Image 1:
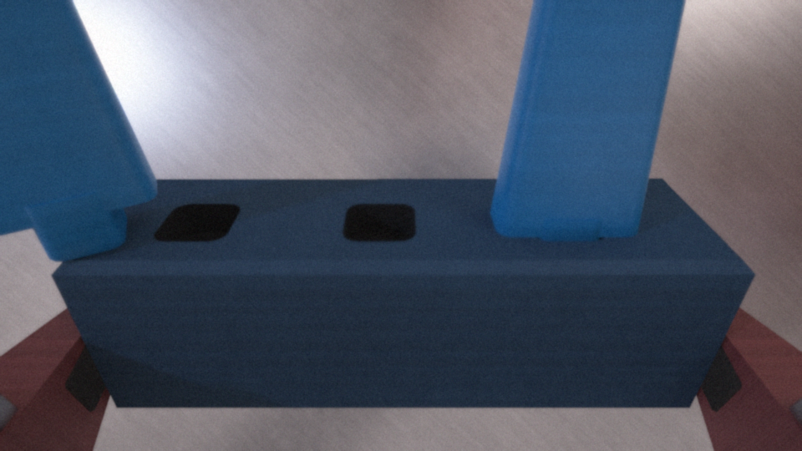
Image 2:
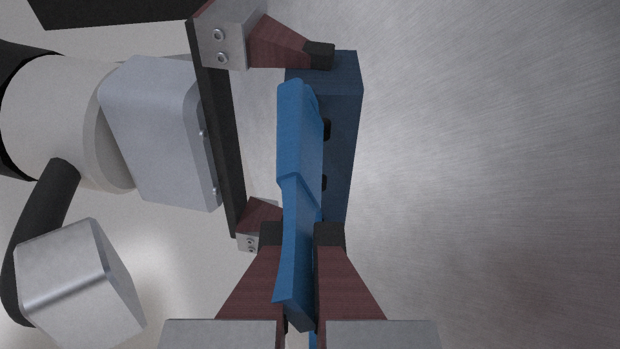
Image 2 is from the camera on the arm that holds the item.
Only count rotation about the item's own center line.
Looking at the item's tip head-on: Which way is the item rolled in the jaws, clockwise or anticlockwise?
Clockwise
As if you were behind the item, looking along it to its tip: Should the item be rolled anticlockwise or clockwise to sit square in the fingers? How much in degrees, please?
Clockwise, 25°
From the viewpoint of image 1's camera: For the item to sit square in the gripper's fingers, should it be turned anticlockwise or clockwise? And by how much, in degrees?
Clockwise, 25°
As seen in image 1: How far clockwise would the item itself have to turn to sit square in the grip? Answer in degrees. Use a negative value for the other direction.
25
